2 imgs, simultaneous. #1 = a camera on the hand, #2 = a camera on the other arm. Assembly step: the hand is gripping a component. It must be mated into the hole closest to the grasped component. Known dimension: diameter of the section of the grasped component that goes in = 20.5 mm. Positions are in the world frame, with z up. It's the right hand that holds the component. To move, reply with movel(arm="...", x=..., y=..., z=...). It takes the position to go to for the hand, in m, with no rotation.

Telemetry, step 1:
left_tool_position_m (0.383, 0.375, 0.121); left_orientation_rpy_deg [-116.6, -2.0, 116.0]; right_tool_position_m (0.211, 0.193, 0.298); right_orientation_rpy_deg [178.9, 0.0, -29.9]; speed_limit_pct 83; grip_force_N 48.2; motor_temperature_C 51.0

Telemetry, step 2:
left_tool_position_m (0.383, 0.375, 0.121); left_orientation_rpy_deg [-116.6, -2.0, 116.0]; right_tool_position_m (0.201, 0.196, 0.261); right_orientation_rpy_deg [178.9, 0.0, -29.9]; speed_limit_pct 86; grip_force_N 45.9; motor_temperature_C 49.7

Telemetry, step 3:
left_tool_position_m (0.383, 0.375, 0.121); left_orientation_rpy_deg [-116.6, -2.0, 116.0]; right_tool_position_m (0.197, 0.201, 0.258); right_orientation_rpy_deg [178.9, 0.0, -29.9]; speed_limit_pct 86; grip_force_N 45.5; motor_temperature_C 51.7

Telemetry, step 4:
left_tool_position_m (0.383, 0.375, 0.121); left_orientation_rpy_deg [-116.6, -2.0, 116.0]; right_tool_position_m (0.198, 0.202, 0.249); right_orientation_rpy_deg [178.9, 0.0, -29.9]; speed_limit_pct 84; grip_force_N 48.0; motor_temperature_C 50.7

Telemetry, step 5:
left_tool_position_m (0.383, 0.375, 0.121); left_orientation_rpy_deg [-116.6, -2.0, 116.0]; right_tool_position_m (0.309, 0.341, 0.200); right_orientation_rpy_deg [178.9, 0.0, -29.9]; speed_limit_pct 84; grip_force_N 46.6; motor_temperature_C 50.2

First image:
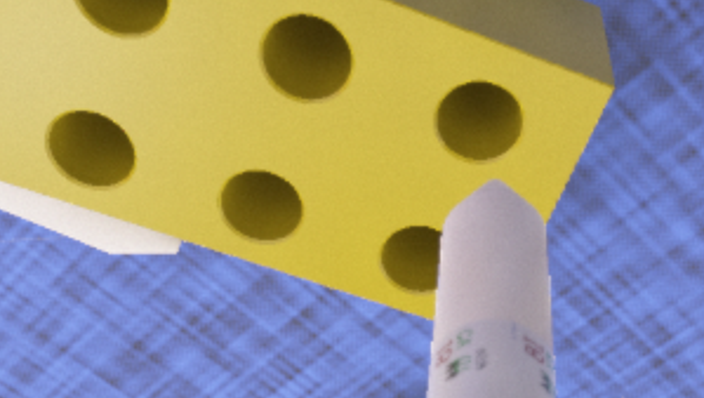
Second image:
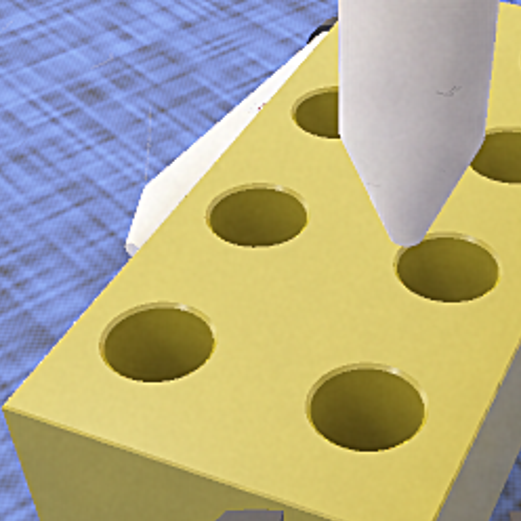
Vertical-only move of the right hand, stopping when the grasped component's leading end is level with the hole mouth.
movel(arm="right", x=0.309, y=0.341, z=0.158)
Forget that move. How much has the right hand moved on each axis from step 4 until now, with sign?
(0.111, 0.139, -0.049)
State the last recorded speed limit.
84%
